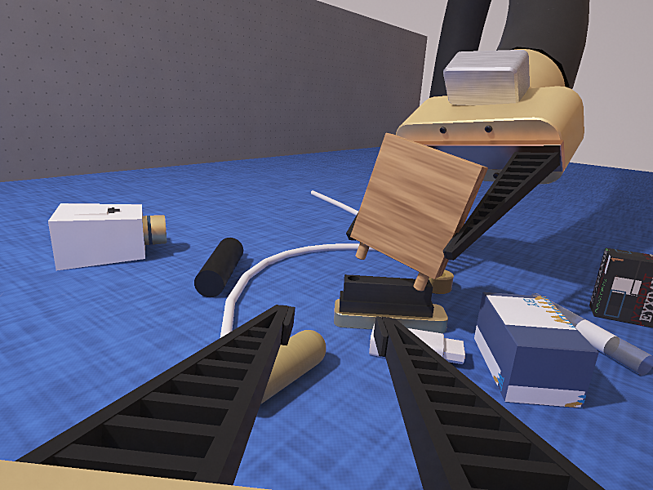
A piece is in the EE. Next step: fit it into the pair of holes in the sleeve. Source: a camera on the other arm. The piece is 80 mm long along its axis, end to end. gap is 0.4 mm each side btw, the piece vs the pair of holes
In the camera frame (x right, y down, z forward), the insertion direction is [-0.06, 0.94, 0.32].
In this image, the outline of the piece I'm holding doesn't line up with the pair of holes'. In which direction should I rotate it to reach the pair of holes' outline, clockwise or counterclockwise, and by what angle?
Counterclockwise, 33°.
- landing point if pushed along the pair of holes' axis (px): [387, 280]

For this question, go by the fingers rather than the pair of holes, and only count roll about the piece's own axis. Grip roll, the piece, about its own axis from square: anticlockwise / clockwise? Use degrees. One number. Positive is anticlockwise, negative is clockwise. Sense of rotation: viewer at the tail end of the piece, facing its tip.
+11
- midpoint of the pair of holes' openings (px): [387, 280]

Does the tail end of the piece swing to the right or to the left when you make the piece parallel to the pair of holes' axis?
left

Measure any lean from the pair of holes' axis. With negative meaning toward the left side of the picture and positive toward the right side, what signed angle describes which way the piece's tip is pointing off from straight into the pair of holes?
-14°
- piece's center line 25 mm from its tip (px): [401, 236]
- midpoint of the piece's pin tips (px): [388, 272]
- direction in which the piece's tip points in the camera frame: [-0.30, 0.90, 0.31]

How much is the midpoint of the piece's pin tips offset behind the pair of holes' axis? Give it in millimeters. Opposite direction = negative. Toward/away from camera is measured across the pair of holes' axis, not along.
0
